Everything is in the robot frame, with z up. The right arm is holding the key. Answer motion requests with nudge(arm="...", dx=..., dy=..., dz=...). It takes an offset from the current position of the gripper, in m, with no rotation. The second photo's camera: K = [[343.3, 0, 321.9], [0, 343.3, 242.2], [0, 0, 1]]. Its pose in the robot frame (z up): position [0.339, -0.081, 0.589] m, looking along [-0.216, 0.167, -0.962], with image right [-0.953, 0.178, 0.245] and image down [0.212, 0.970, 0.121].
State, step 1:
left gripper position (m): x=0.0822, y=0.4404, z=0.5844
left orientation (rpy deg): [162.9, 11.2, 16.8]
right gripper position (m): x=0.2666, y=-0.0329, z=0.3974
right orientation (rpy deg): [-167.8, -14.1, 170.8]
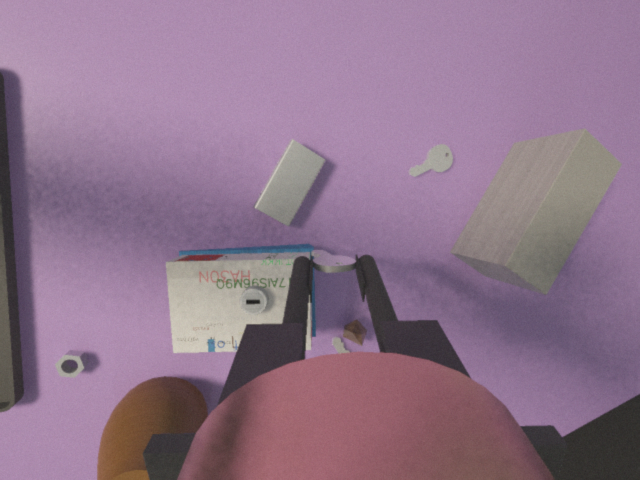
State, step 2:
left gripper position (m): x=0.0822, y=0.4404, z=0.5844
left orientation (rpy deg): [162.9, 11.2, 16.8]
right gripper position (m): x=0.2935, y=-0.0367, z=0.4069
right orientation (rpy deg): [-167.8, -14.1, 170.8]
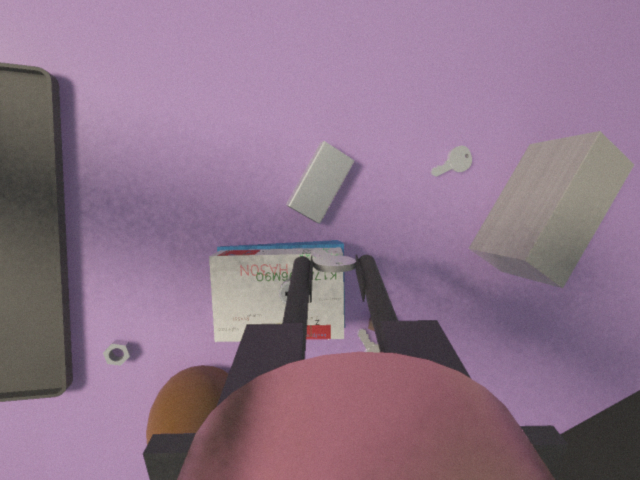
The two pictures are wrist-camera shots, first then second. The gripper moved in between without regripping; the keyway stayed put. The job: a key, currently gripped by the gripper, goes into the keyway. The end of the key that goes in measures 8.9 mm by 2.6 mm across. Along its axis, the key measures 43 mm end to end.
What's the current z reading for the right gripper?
0.4069 m
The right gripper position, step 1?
x=0.2666, y=-0.0329, z=0.3974
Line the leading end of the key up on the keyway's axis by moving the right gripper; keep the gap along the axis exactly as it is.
nudge(arm="right", dx=0.0224, dy=0.0286, dz=-0.0044)
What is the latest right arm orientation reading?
[-167.8, -14.1, 170.8]
